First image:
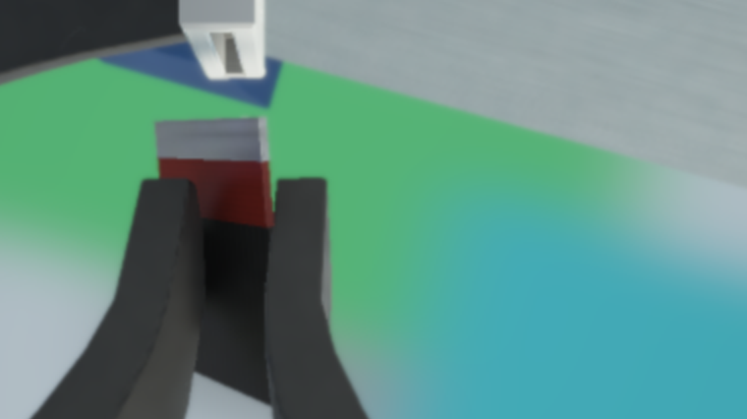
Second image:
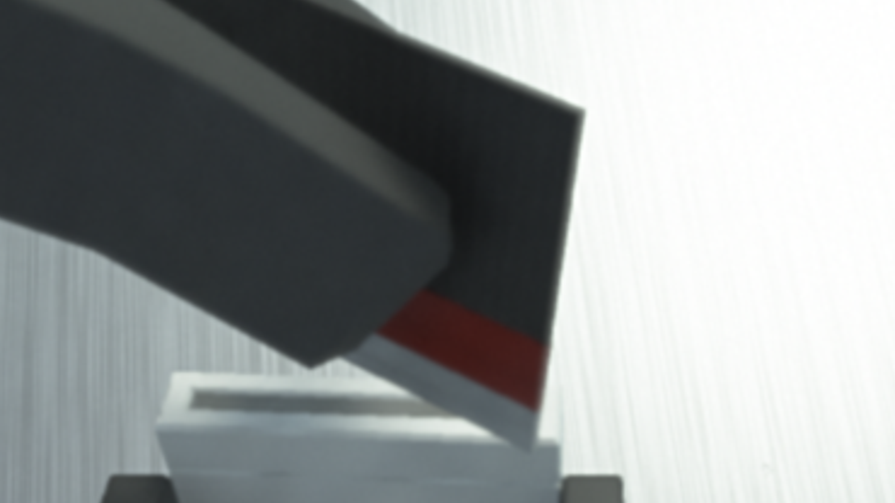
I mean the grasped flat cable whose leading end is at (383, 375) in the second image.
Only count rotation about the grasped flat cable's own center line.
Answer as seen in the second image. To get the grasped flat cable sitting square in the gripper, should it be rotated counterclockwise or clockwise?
Counterclockwise
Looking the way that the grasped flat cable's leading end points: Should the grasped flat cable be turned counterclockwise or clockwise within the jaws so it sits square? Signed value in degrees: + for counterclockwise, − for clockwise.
32
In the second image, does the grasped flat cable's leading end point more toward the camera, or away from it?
Away
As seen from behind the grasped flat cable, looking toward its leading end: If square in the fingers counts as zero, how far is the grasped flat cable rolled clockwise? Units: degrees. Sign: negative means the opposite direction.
32
